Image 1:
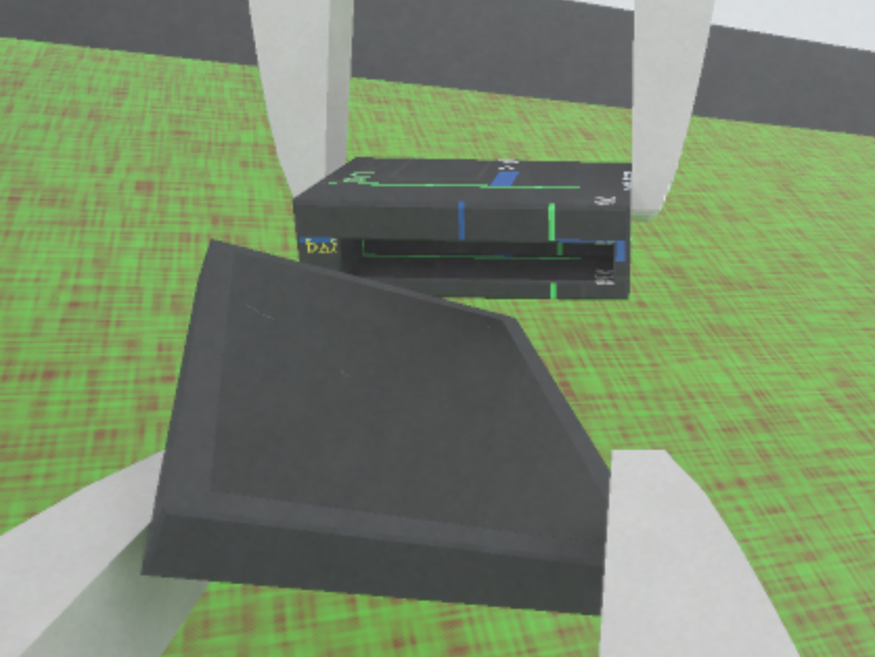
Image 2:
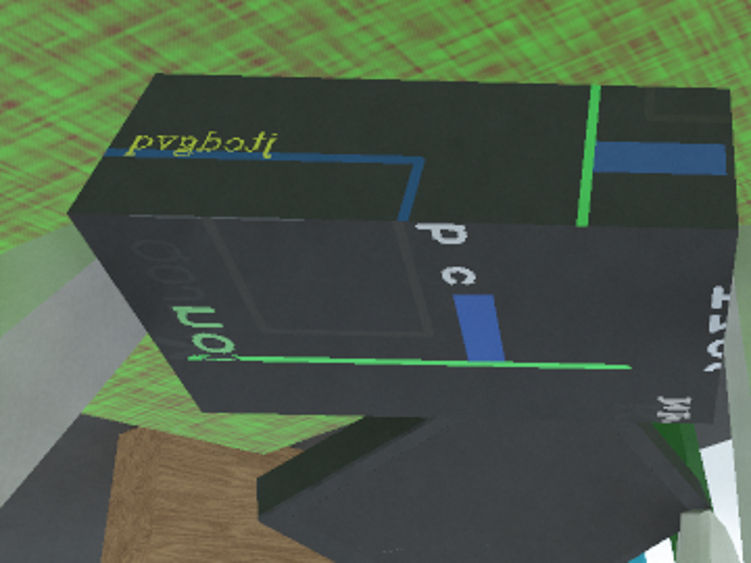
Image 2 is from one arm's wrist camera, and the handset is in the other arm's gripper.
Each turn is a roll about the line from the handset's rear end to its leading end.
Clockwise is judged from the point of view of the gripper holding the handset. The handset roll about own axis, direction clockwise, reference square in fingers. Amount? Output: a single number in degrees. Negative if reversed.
23
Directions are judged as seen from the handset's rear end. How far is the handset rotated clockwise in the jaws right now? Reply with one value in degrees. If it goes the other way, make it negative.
23
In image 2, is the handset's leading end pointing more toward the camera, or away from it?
Toward
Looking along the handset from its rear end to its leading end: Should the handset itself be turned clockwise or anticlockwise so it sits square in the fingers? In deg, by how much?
Anticlockwise, 23°
